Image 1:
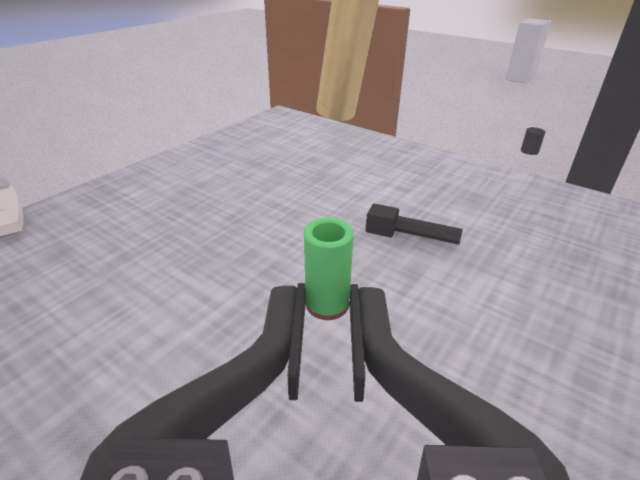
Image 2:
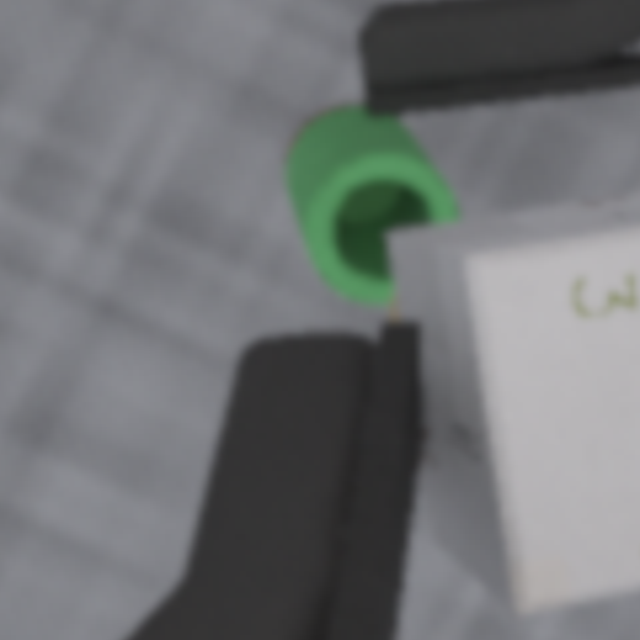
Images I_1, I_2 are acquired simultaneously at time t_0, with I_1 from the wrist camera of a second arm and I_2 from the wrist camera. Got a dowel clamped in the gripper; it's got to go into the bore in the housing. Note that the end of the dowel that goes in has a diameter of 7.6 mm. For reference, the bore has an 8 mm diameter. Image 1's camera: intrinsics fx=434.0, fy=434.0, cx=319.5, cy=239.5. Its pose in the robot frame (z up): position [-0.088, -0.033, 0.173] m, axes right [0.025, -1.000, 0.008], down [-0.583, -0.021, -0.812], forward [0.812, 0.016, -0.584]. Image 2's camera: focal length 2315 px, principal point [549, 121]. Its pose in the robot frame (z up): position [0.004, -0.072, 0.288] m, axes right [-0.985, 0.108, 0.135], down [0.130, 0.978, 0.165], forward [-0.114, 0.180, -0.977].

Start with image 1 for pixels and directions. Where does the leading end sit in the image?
[335, 110]

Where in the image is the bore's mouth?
[328, 230]

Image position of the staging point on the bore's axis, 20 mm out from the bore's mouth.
[329, 155]

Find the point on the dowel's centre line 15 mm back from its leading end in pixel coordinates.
[349, 31]

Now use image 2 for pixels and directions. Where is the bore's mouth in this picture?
[384, 230]

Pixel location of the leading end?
[448, 312]

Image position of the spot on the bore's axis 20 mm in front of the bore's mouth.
[415, 292]

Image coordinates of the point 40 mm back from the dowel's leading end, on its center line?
[630, 389]

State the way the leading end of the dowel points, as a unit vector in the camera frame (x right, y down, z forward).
[-0.26, -0.01, 0.97]

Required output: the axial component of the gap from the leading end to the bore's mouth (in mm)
30.1 mm

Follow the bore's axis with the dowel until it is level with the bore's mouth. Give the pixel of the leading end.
[395, 216]

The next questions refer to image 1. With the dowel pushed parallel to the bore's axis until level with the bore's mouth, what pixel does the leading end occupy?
[332, 233]

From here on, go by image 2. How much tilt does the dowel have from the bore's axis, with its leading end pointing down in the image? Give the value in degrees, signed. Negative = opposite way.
8.6

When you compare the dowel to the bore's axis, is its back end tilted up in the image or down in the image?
up

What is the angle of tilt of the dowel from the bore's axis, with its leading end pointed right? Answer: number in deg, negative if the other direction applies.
-5.0

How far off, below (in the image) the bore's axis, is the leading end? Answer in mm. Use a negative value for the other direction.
-1.1

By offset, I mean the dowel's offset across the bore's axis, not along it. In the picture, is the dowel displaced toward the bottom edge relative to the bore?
No

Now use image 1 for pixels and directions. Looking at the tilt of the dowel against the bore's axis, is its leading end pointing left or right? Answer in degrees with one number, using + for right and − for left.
-8.0
